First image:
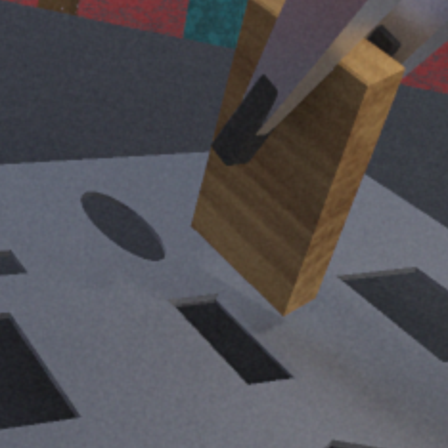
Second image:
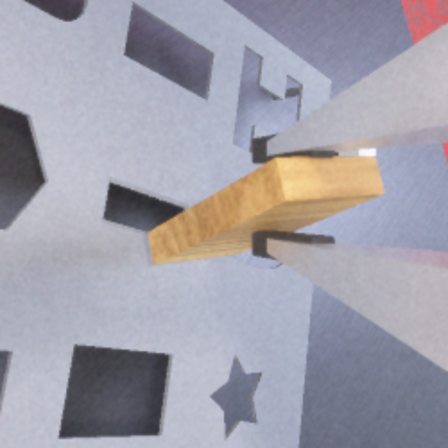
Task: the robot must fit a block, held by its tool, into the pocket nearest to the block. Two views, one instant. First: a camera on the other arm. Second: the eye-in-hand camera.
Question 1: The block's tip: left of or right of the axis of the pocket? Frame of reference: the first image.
Right
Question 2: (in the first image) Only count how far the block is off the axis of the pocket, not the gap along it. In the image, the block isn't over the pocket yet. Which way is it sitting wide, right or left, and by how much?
Right, 1.2 mm
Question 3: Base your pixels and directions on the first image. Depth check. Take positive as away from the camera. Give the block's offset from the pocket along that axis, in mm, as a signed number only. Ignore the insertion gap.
+15.3
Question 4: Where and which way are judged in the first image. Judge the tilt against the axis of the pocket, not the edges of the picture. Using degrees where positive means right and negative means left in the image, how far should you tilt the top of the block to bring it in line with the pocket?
-4°
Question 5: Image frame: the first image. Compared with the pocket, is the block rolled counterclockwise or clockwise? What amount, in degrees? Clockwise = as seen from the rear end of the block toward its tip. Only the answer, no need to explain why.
Counterclockwise, 15°
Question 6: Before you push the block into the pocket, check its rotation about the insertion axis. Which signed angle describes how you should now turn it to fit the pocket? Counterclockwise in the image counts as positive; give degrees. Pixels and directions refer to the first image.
-15°
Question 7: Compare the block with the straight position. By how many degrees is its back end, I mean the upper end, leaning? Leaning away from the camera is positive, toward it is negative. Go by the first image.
-21°
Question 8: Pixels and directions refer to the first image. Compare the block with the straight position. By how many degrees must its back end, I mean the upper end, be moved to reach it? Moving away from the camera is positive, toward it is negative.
+21°
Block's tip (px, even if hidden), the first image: (250, 262)
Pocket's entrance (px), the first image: (231, 336)
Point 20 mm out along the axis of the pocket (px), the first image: (244, 271)
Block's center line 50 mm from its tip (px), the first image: (292, 130)
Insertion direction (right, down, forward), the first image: [-0.09, 0.93, 0.37]
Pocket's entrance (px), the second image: (148, 212)
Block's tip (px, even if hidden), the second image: (194, 244)
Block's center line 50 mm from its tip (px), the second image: (270, 207)
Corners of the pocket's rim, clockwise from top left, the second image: (111, 181), (186, 207), (181, 241), (104, 219)
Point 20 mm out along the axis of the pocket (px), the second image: (186, 210)
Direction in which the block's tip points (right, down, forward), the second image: [-0.55, 0.29, 0.79]
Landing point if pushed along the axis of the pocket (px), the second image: (165, 244)
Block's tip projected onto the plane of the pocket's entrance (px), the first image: (241, 310)
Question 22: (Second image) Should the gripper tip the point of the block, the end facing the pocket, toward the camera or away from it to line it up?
Toward the camera
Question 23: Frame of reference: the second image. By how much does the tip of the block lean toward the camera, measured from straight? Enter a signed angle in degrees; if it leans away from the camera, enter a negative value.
-17°
